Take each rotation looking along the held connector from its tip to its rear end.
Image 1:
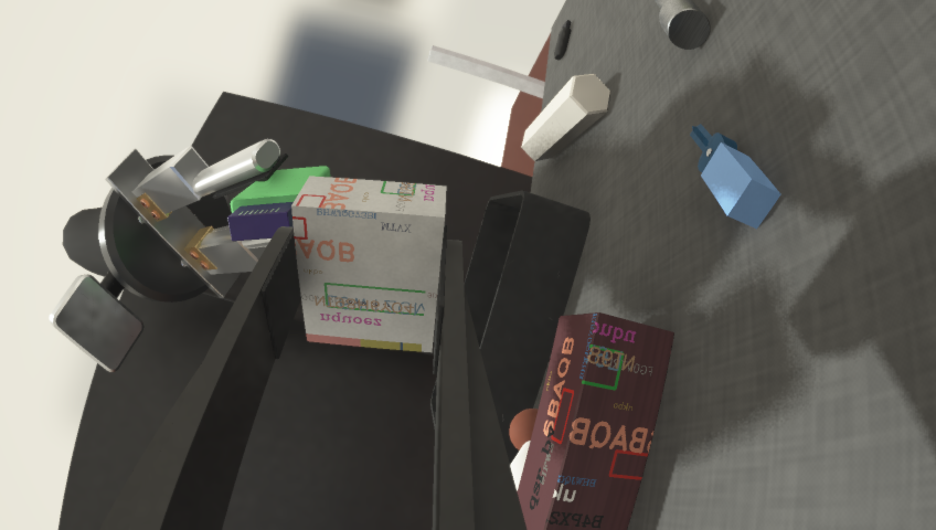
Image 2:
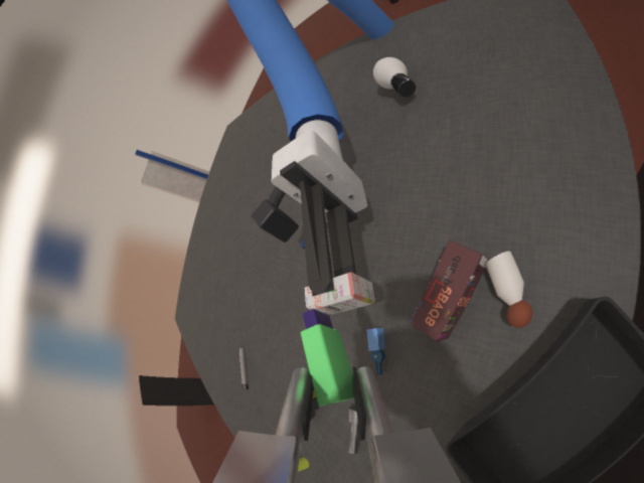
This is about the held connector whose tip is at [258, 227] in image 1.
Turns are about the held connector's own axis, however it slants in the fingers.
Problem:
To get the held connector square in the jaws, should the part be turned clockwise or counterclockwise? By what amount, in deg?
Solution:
Counterclockwise, 29 degrees
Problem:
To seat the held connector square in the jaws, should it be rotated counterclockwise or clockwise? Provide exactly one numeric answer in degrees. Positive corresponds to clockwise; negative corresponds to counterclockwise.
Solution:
-29
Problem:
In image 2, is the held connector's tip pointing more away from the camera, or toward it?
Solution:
Away
